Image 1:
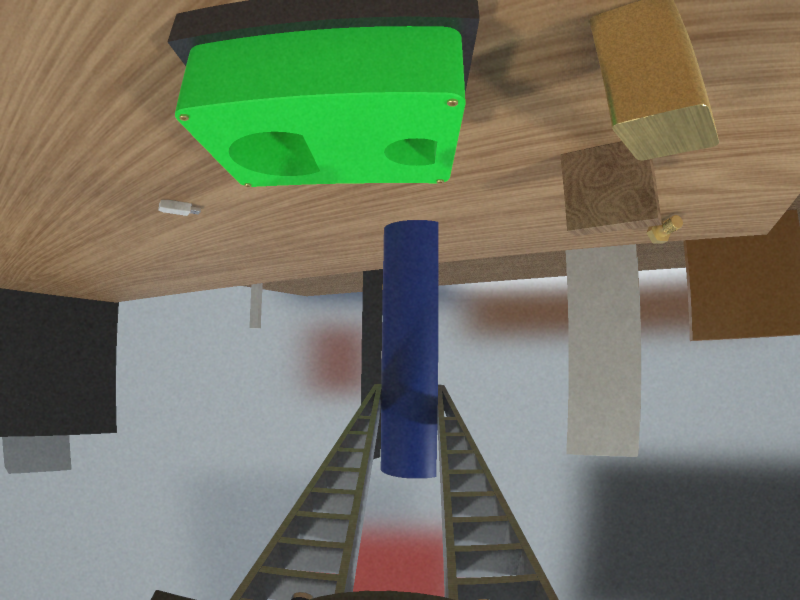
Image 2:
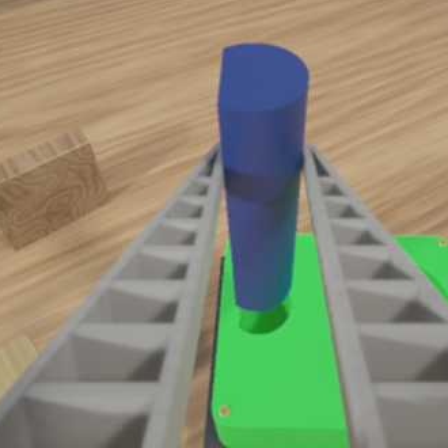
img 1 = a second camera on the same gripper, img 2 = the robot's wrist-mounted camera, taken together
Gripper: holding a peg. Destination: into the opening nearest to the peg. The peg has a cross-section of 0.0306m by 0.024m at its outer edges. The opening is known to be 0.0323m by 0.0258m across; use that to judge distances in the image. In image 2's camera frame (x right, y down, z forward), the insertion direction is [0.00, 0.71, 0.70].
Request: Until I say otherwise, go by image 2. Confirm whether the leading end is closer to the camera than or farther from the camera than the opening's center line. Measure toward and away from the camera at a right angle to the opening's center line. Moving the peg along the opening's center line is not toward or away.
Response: Closer
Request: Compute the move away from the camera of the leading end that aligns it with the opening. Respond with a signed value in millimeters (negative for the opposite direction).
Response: 10
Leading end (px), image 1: (417, 229)
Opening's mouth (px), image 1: (416, 152)
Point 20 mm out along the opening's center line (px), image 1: (416, 190)
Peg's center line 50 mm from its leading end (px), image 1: (417, 341)
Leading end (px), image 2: (256, 277)
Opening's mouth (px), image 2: (259, 303)
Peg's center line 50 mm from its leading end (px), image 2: (255, 204)
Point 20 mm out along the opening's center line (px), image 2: (259, 283)
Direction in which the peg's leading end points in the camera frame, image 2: [0.00, 0.71, 0.70]
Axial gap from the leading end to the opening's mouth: 43 mm
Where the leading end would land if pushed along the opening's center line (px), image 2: (257, 322)
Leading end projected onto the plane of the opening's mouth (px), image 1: (417, 144)
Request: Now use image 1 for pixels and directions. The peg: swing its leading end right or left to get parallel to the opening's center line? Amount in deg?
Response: 0°
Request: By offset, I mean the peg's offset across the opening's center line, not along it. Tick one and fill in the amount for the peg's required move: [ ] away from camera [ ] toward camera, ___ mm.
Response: Away from camera, 10 mm
